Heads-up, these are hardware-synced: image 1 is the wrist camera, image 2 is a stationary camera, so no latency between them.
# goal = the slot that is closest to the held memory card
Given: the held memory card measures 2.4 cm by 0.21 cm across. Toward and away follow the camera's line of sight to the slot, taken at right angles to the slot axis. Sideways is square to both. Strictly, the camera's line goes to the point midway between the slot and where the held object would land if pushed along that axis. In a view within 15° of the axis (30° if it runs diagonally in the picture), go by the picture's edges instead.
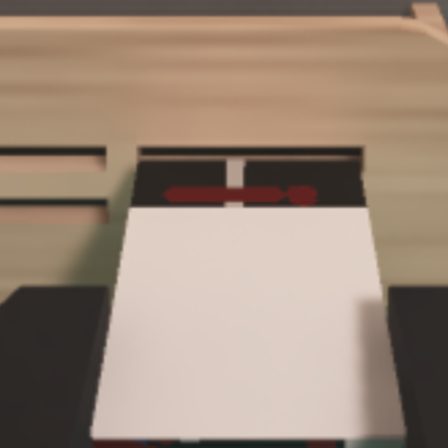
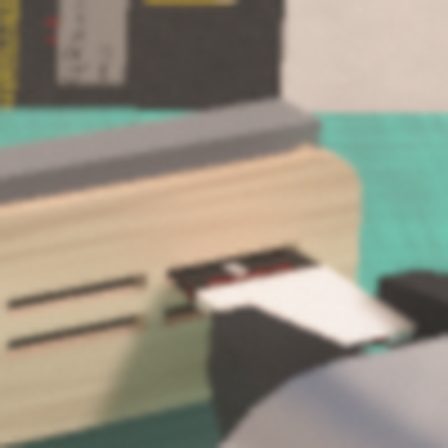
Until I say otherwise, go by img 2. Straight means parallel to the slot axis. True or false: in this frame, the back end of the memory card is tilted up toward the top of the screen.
False

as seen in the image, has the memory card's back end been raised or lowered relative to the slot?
it's been lowered.
